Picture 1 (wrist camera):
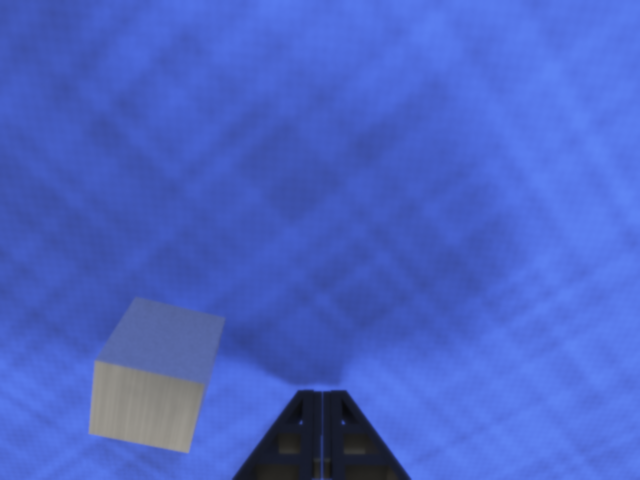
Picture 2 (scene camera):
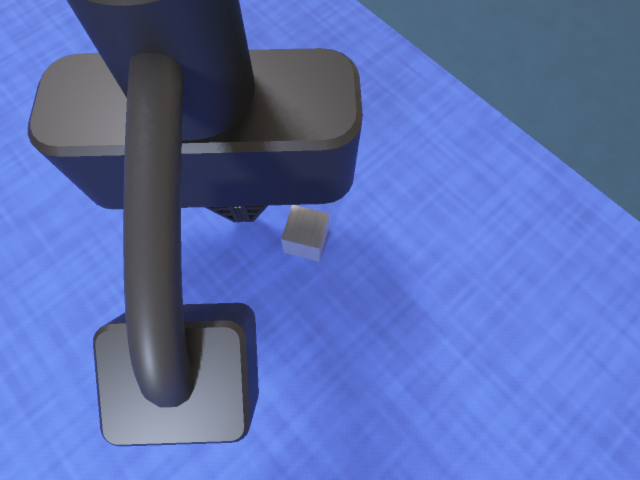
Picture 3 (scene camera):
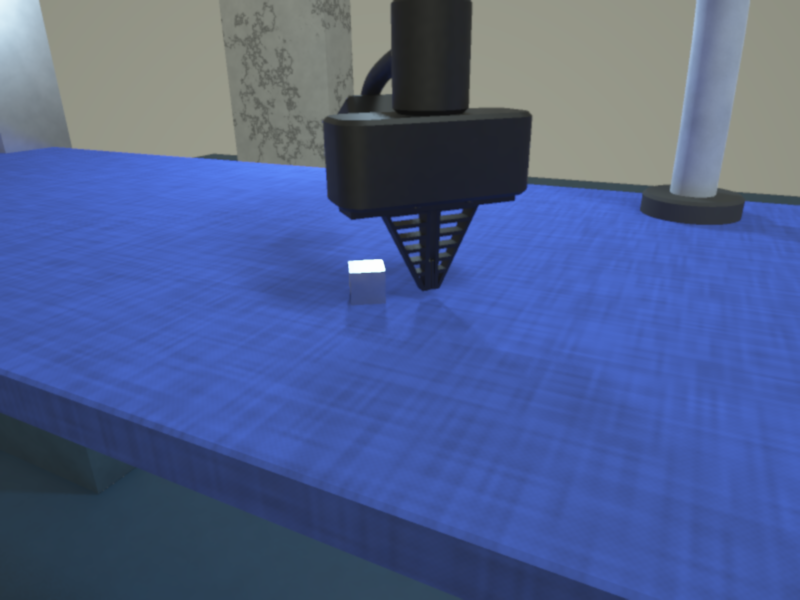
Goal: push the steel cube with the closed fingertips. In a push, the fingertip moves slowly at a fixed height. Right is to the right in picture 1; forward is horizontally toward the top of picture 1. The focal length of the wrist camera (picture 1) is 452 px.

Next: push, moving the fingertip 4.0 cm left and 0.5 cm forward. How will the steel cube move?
It slides, and turns clockwise by about 65° (seen from above).
